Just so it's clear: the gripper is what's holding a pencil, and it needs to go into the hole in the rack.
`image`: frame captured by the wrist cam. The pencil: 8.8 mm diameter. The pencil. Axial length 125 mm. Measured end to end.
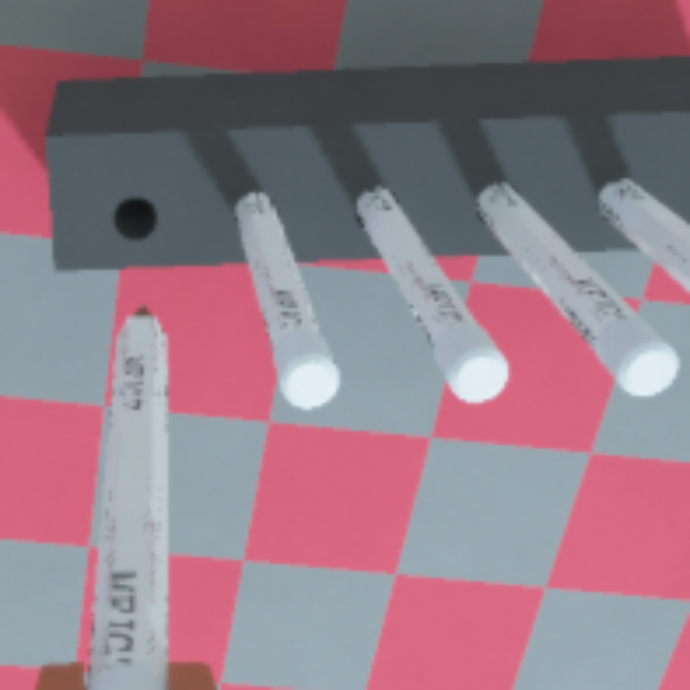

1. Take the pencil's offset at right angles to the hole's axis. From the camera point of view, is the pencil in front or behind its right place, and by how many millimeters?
Behind, 4.3 mm

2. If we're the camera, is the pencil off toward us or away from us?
away from us

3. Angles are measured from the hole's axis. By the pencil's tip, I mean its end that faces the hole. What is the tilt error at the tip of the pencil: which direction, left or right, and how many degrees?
Right, 2°
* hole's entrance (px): (135, 218)
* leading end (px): (143, 306)
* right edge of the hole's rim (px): (157, 218)
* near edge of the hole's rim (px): (134, 197)
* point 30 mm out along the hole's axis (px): (137, 265)
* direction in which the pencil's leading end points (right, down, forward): [0.03, -0.50, 0.87]
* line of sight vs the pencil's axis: 21°
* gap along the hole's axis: 40.5 mm
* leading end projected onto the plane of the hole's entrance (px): (140, 238)
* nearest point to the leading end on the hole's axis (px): (137, 284)
